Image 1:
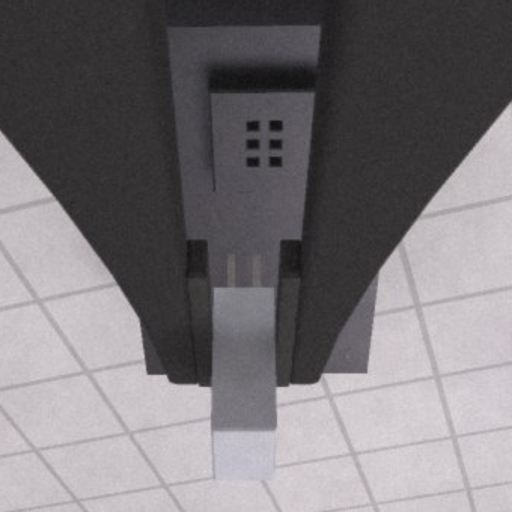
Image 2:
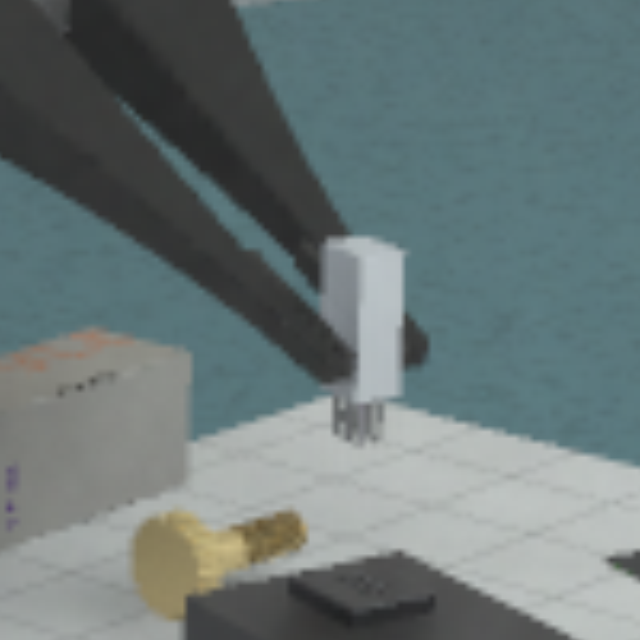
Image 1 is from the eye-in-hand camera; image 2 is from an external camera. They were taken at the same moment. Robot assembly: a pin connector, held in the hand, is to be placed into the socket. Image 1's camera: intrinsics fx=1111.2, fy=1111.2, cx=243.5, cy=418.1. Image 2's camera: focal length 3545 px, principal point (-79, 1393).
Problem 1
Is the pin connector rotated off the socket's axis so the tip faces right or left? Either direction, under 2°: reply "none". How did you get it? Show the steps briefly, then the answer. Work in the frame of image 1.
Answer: Tip at (243, 274)
30 mm back along its center line: (243, 450)
If it were straight, that would be at (243, 450)
The difference has a component of 0.0 px left
At about 7.98 px/mm, that's 0.0 / 7.98 = 0.0 mm
Its rear end leans asin(0.0 / 30) = 0° that way
So: none
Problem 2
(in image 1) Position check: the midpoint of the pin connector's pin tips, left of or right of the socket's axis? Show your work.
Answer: Tip at (243, 274), socket at (264, 144)
Gap along the axis ≈ 25.7 mm
Pushed straight in, it lands at (243, 152)
Its miss has a component of 20.5 px left
Scale that way ≈ 6.49 px/mm
Offset = 20.5 / 6.49 = 3.2 mm
So: left
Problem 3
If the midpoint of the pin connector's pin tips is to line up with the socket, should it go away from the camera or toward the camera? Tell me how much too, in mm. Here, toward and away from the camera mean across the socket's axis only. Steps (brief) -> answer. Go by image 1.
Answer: Image 1: tip at (243, 274), socket at (264, 144)
Image 2: tip at (356, 438), socket at (361, 584)
Let g be the gap along the axis, d the offset away from image 1's camera, and s the offset to the right in image 1
s ≈ -3.2 mm
In image 1 it looks 17.8 mm out along the axis: 0.65 g + 0.76 d + 0.01 s = 17.8
In image 2 it looks 23.2 mm out along the axis: 0.94 g - 0.28 d + 0.18 s = 23.2
Solving: g = 25.7 mm, d = 1.5 mm
So: 1.5 mm toward
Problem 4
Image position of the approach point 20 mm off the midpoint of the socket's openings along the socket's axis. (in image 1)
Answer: (265, 237)
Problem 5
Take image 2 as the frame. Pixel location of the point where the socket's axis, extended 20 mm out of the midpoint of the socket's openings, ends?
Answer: (365, 467)
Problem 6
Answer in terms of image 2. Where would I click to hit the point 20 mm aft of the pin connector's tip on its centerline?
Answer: (361, 315)
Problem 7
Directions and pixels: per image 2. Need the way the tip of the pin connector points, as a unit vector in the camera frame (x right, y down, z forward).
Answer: [0.03, 0.85, 0.53]
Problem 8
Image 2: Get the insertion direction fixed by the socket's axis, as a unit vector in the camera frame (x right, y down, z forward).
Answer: [0.03, 0.85, 0.53]
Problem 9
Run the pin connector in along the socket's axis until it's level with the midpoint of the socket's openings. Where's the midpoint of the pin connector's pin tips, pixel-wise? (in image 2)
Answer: (350, 590)
